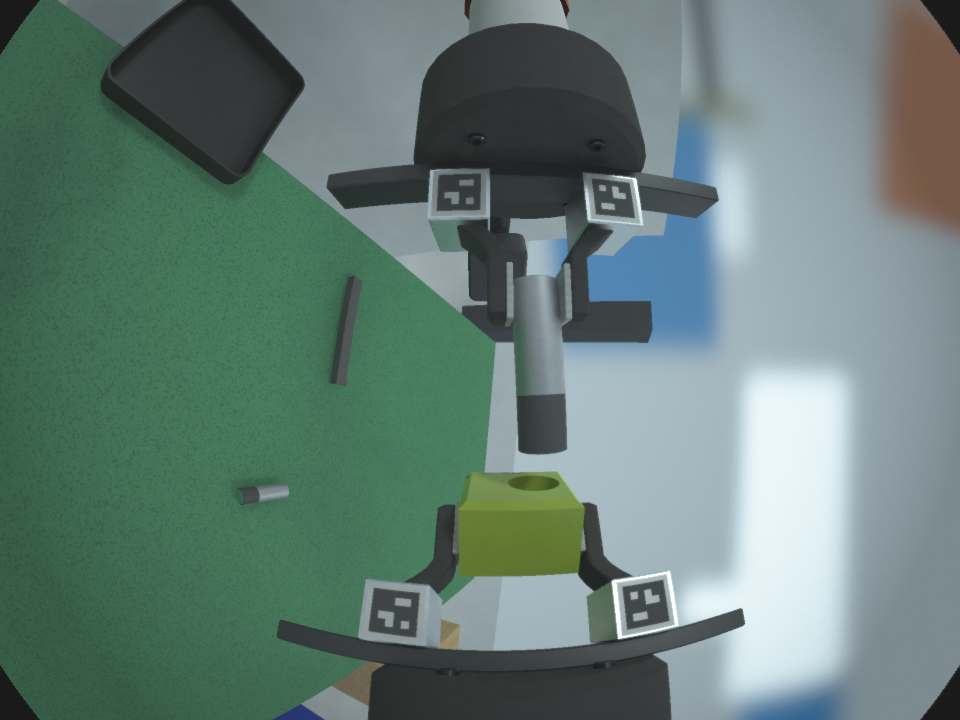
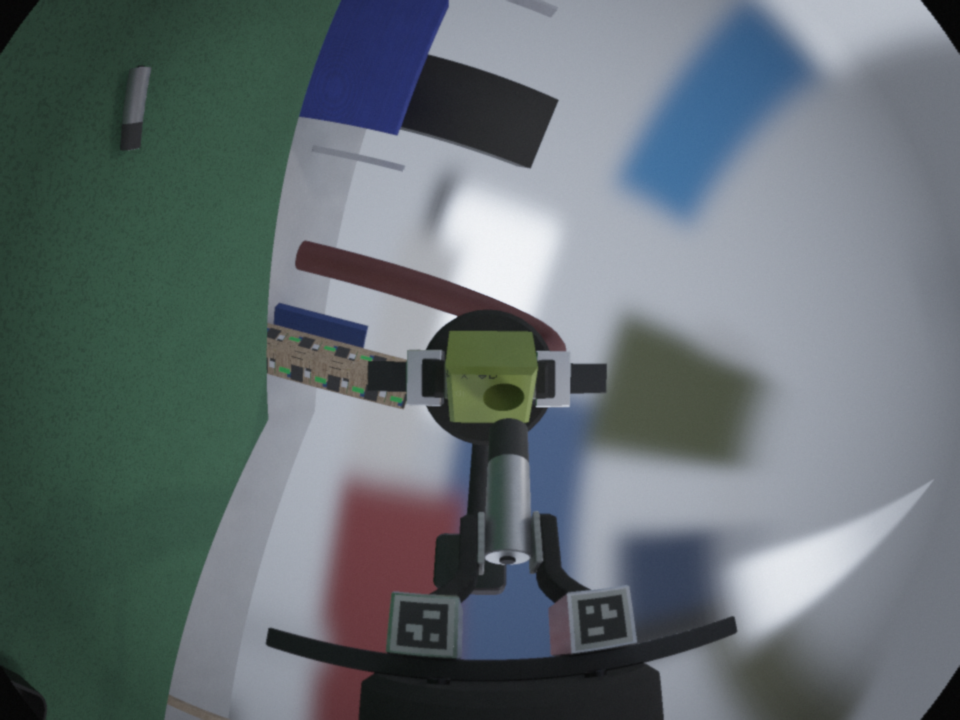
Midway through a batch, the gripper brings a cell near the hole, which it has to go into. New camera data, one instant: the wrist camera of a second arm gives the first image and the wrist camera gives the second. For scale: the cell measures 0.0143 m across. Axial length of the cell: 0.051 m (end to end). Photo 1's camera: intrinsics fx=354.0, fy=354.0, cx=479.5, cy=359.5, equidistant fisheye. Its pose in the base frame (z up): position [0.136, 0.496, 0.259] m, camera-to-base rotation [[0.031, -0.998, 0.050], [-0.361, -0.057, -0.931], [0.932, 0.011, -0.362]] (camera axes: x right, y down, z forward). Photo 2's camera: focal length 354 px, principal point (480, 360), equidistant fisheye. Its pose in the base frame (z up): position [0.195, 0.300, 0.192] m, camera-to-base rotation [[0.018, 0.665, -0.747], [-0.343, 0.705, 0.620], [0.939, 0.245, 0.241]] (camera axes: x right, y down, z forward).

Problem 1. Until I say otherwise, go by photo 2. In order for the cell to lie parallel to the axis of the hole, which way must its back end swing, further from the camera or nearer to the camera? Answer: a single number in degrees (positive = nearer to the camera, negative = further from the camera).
-3

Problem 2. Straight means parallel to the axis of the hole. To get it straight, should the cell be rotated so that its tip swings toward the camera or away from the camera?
Toward the camera
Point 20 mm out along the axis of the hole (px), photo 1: (535, 419)
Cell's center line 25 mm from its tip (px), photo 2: (508, 487)
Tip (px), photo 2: (508, 429)

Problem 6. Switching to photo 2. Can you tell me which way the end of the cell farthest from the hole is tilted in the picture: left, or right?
Left

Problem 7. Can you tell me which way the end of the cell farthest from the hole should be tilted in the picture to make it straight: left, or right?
Right
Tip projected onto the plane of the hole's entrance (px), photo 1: (541, 487)
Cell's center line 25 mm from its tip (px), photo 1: (539, 364)
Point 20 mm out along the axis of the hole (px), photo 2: (505, 440)
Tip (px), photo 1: (542, 450)
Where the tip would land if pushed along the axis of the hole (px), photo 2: (507, 406)
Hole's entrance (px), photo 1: (533, 482)
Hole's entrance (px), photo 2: (503, 397)

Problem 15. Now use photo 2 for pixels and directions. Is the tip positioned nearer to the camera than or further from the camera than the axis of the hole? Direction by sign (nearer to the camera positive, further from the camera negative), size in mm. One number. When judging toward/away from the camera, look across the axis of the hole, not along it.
-5.3
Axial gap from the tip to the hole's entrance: 11.4 mm

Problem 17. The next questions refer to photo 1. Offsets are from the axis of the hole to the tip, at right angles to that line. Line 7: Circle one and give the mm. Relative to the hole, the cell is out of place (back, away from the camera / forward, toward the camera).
Forward, toward the camera, 4.9 mm

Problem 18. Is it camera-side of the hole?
Yes.
